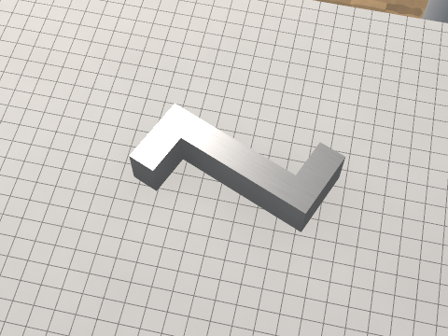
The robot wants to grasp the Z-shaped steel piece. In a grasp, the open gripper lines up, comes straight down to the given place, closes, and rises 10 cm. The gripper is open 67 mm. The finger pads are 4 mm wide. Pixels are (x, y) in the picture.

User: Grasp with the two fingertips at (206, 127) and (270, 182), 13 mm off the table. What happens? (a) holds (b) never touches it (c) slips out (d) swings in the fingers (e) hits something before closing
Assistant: e
